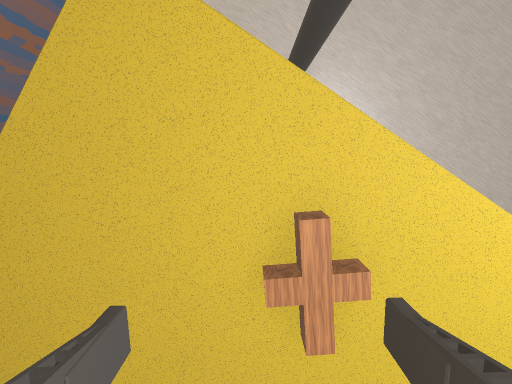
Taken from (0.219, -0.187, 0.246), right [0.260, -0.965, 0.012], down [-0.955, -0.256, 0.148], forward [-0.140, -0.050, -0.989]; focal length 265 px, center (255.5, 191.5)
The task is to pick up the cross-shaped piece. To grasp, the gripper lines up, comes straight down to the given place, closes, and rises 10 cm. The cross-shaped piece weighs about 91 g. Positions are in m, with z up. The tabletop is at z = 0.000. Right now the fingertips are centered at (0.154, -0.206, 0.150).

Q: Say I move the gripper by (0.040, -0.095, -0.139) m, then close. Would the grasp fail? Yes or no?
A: Yes

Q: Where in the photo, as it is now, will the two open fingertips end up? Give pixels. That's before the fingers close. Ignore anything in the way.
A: (311, 213) and (421, 210)

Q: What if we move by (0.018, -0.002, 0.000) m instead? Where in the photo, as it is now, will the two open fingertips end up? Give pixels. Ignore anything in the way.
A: (142, 288) and (402, 281)

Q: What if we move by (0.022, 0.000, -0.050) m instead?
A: (176, 237) and (353, 232)

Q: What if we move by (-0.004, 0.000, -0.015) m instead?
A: (143, 313) and (365, 306)

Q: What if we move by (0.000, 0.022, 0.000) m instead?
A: (72, 315) and (330, 307)

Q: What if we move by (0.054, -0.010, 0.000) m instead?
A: (183, 205) and (456, 198)

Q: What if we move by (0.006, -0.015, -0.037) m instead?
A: (191, 280) and (380, 274)

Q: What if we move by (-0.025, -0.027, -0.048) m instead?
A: (203, 323) and (373, 318)
